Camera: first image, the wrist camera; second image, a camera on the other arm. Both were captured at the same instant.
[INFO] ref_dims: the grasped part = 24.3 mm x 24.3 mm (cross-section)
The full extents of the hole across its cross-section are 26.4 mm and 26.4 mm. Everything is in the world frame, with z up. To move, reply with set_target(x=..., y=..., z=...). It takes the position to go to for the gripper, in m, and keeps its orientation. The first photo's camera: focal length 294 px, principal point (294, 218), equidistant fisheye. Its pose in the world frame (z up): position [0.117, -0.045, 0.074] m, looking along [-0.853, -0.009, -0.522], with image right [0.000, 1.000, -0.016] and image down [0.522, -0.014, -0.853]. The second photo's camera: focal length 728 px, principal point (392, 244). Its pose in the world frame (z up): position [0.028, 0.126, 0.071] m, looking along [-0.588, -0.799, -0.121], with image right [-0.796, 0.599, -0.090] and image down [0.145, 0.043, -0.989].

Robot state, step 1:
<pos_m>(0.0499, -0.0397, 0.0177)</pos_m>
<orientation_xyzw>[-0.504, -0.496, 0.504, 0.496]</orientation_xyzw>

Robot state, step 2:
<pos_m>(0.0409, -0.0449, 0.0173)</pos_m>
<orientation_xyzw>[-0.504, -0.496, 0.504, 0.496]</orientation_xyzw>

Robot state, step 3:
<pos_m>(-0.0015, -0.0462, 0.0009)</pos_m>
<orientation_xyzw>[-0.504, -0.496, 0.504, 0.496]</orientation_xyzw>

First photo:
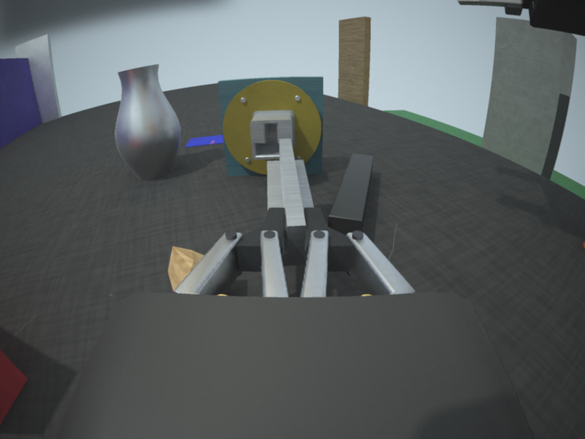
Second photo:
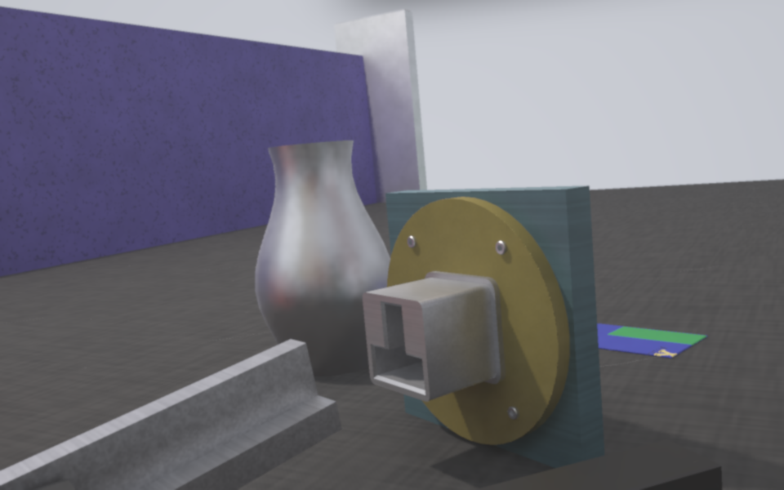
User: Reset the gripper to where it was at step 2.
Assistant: set_target(x=0.0409, y=-0.0449, z=0.0173)
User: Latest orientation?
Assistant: [-0.504, -0.496, 0.504, 0.496]
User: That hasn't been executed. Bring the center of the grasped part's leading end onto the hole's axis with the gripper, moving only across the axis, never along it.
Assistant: set_target(x=-0.0015, y=-0.0583, z=0.0001)
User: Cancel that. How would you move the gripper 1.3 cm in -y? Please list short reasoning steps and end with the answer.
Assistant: Now at (-0.0015, -0.0462, 0.0009)
Move by (0.0000, -0.0130, 0.0000)
x: -0.0015 + 0.0000 = -0.0015
y: -0.0462 - 0.0130 = -0.0592
z: 0.0009 + 0.0000 = 0.0009
So: set_target(x=-0.0015, y=-0.0592, z=0.0009)
